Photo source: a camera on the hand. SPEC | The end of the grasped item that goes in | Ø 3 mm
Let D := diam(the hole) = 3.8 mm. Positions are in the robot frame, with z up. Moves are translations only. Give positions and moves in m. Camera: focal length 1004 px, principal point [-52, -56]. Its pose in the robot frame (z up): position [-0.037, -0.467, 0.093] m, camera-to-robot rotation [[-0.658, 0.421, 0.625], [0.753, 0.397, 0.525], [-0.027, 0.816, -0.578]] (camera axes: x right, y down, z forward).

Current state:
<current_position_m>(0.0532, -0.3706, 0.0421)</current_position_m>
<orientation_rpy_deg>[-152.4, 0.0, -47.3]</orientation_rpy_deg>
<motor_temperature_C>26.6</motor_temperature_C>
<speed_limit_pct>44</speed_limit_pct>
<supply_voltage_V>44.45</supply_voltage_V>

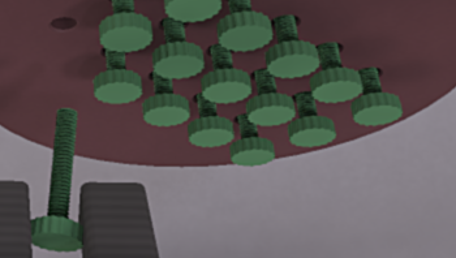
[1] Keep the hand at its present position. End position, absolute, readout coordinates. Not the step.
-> (0.0532, -0.3706, 0.0421)
